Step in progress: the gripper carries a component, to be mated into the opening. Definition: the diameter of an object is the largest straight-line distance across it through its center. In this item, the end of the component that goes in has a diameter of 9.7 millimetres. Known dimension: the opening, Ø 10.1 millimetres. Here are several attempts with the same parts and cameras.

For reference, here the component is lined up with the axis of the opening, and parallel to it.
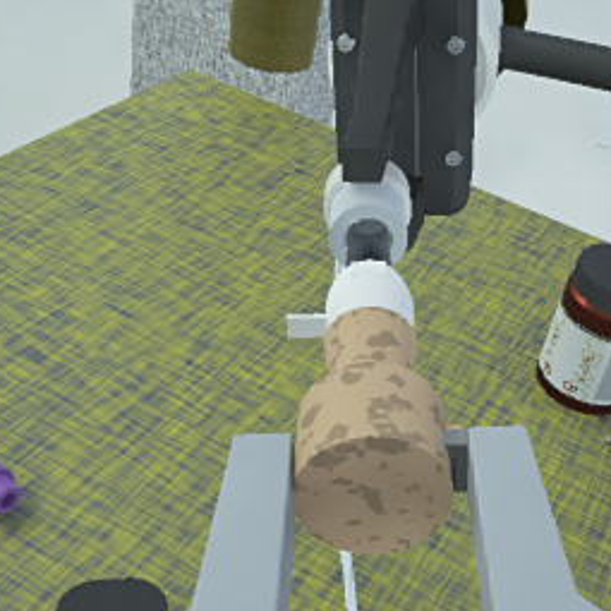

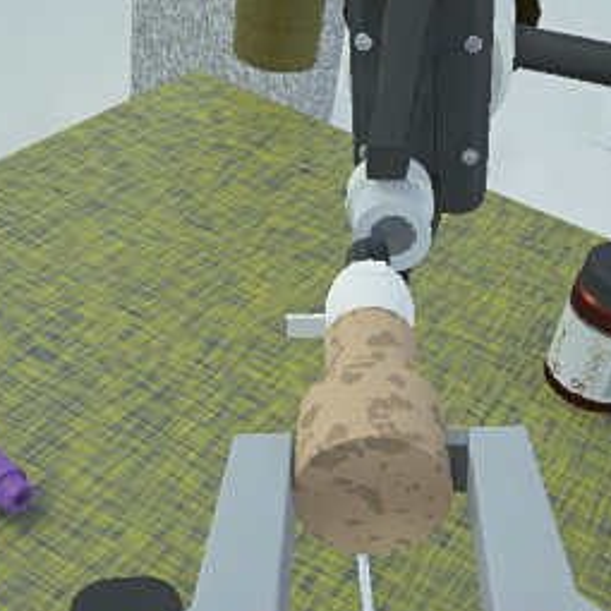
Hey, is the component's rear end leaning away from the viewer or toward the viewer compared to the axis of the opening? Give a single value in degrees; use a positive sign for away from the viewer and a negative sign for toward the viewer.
0
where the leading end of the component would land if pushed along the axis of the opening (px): (367, 237)
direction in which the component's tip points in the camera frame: [-0.03, -0.57, 0.82]

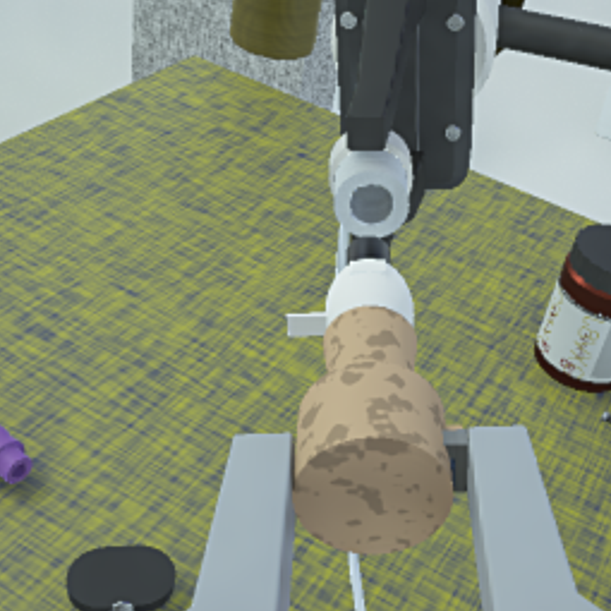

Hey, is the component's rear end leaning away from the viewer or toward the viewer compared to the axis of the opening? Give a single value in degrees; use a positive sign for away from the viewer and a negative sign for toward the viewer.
0
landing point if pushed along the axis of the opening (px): (367, 209)
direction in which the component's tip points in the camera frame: [-0.03, -0.58, 0.82]

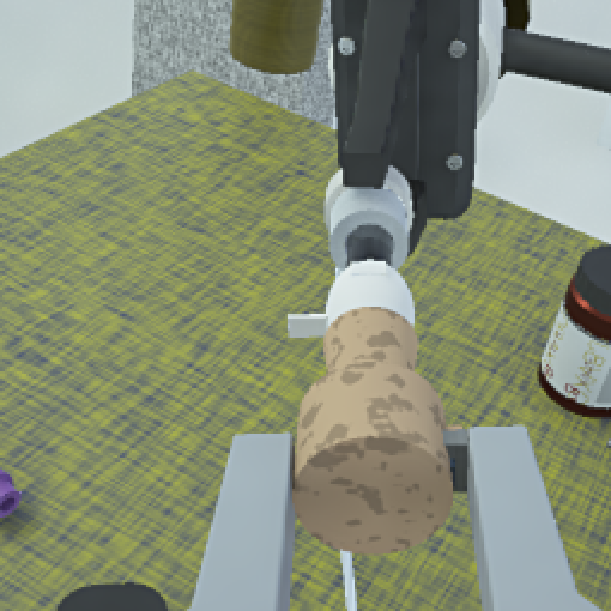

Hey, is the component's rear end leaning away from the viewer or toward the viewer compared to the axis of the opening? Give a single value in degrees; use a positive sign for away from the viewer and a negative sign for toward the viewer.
0
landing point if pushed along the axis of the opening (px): (369, 245)
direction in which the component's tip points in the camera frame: [-0.03, -0.57, 0.82]

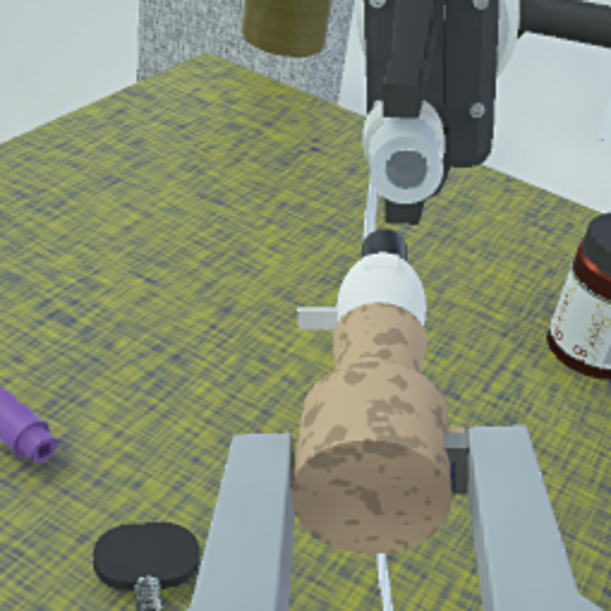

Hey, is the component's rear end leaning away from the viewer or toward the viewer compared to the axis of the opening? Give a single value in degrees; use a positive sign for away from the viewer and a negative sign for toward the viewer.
2
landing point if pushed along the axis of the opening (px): (381, 182)
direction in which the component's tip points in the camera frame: [0.02, -0.60, 0.80]

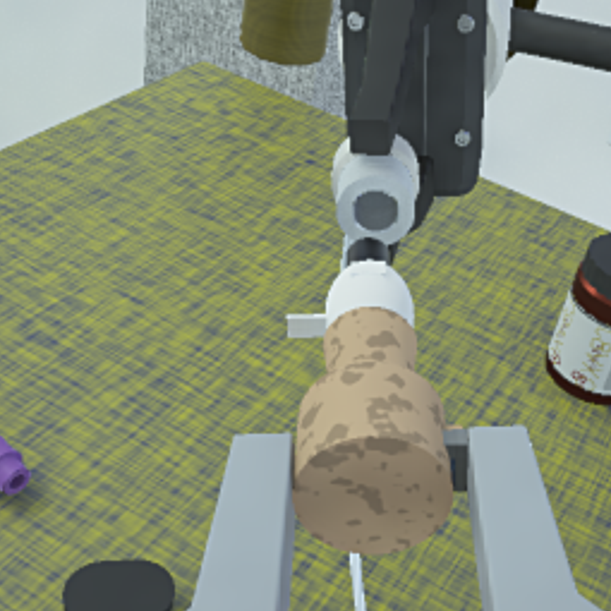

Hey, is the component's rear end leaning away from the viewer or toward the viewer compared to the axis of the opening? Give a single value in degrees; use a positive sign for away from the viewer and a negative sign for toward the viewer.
0
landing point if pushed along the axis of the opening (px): (368, 232)
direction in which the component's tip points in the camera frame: [-0.03, -0.57, 0.82]

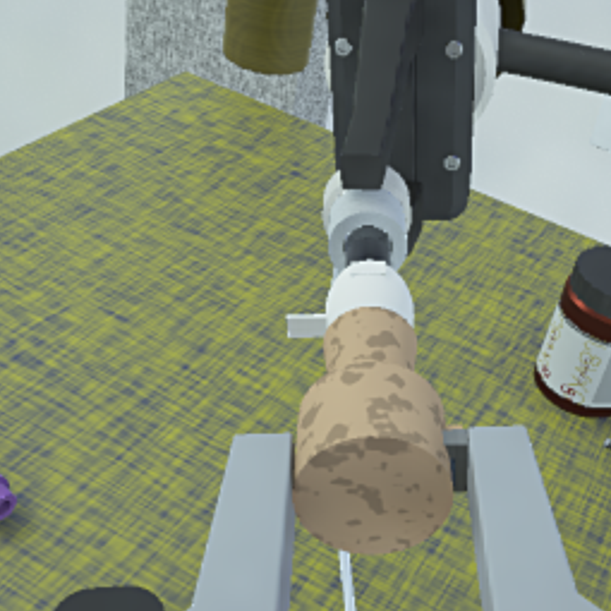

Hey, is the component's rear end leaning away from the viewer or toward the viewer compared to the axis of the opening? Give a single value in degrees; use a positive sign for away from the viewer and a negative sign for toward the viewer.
0
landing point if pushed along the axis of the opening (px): (368, 247)
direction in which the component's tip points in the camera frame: [-0.03, -0.57, 0.82]

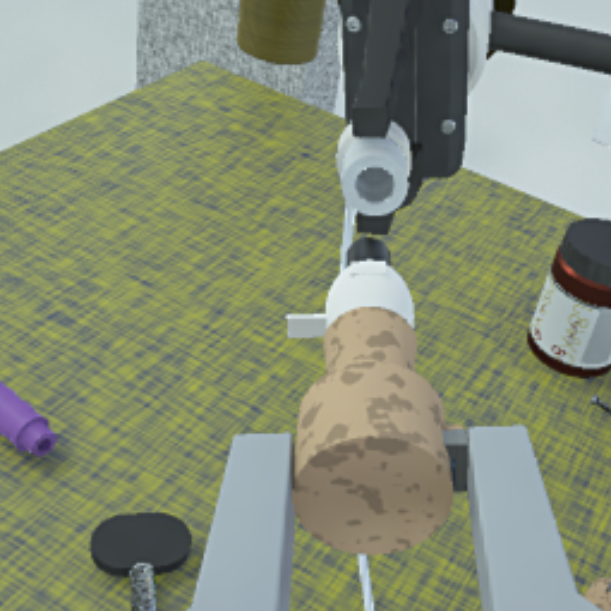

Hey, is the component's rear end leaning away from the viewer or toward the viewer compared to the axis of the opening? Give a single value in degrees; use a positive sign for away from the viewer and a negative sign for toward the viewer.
0
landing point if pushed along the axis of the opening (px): (366, 158)
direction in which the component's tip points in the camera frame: [-0.03, -0.57, 0.82]
